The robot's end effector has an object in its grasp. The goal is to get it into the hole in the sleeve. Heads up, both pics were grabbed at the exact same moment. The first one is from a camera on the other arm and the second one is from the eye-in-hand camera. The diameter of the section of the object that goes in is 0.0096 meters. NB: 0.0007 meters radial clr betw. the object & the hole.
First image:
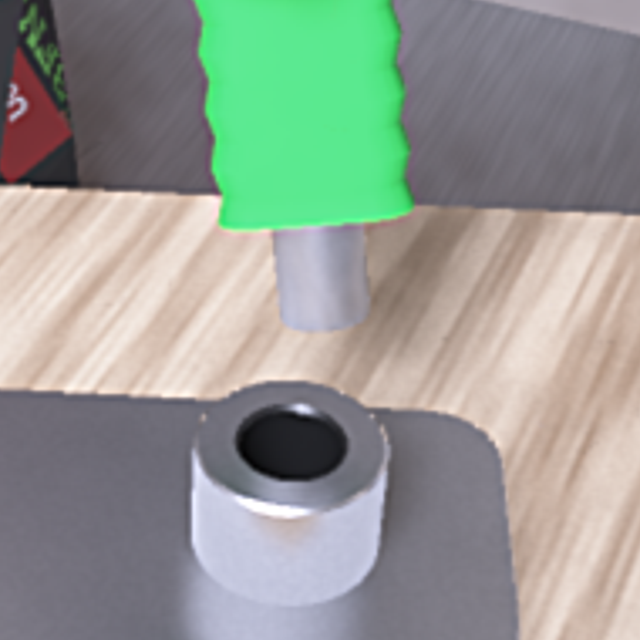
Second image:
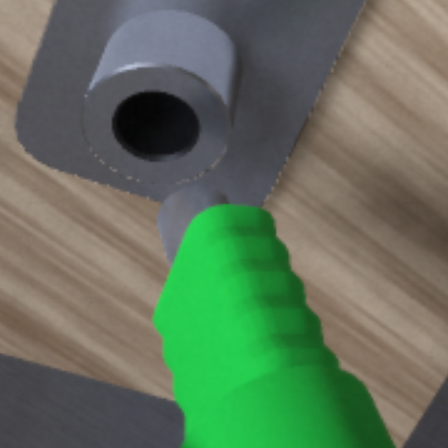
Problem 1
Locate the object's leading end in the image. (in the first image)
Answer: [325, 316]
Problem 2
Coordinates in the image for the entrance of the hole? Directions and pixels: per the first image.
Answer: [291, 442]
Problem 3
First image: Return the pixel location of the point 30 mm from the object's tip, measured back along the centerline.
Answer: [299, 37]
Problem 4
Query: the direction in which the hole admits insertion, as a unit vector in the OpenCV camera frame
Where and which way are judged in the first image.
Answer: [0.00, 0.77, 0.64]
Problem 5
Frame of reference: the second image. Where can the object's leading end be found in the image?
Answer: [192, 212]
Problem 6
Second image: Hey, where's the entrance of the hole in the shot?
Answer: [156, 127]
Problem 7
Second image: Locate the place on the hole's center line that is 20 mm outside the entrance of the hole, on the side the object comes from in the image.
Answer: [126, 225]
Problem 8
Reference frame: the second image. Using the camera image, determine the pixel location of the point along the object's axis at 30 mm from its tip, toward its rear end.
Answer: [254, 382]
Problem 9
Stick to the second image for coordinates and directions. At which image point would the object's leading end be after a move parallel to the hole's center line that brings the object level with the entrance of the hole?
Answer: [204, 160]
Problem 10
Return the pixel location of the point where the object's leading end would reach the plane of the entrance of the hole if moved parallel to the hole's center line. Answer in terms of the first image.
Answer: [319, 392]
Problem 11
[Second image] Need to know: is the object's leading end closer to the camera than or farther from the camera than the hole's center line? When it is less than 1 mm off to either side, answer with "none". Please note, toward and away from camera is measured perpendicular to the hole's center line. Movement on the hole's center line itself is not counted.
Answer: farther
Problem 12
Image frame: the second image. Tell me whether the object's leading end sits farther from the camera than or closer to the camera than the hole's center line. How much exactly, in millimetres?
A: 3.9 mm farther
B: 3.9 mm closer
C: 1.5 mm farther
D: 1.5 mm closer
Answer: A
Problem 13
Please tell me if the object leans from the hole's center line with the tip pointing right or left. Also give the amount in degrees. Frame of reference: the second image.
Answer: left, 21°
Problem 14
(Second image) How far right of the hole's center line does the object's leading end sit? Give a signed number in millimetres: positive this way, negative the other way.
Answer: 7.6
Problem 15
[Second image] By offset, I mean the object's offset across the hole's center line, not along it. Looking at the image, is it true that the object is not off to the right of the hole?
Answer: No
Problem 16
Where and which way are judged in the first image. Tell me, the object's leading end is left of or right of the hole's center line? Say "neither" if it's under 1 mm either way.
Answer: right
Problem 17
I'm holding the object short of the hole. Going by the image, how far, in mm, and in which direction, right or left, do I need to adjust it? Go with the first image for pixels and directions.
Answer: 2.6 mm, left
